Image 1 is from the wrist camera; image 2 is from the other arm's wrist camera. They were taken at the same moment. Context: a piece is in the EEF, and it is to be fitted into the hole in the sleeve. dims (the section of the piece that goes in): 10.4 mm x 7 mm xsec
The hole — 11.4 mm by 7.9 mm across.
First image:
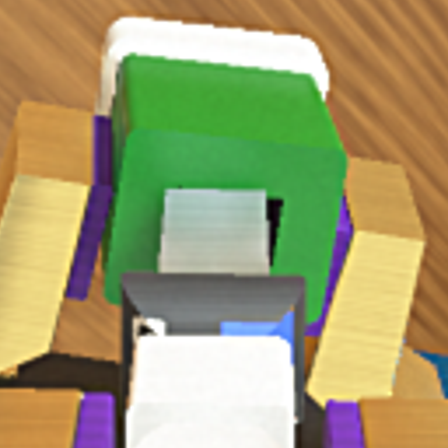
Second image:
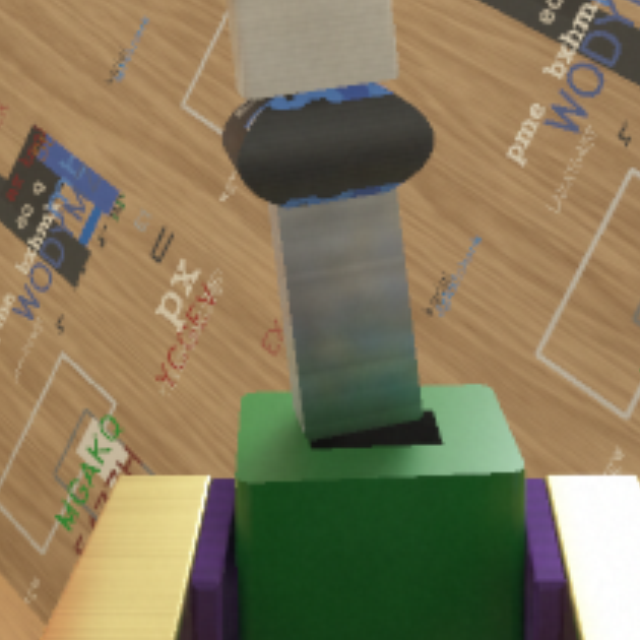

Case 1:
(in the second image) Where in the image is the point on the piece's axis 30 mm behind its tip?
(317, 84)

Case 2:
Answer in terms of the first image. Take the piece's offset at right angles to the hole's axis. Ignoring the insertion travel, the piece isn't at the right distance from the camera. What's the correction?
Move it farther from the camera.

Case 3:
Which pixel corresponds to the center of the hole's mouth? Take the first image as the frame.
(225, 227)

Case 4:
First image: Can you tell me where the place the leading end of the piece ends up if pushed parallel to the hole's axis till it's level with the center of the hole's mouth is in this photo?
(214, 215)

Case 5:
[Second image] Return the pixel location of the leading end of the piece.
(357, 416)

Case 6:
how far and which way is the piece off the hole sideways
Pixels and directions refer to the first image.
0.9 mm left

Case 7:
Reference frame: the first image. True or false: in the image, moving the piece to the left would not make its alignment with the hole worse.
False

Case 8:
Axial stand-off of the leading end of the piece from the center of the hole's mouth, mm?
0.7 mm

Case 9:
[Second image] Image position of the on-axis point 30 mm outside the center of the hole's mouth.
(370, 92)

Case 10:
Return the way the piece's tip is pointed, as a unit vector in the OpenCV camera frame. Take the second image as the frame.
[0.12, 0.99, 0.08]

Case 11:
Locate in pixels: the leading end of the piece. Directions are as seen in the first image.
(215, 219)

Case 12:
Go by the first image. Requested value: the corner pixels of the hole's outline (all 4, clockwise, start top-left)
(178, 187), (283, 198), (272, 266), (167, 256)

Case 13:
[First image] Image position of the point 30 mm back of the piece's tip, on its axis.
(211, 377)

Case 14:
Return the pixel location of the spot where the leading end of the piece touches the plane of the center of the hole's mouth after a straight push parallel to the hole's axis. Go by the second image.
(357, 424)

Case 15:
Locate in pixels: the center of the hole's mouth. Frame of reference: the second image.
(373, 429)

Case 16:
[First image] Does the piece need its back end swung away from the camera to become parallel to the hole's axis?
yes

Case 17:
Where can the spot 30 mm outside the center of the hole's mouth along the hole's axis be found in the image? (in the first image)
(259, 390)

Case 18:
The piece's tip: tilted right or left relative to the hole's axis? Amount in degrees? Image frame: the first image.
right, 6°

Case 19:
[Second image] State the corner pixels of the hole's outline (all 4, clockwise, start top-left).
(308, 414), (433, 410), (443, 444), (310, 449)

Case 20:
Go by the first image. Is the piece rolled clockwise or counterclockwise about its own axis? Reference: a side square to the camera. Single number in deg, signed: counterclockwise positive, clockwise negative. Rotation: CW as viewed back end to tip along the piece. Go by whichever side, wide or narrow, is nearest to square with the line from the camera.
0

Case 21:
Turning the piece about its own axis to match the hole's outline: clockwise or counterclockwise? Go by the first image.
clockwise

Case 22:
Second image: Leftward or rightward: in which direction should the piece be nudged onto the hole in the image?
Rightward
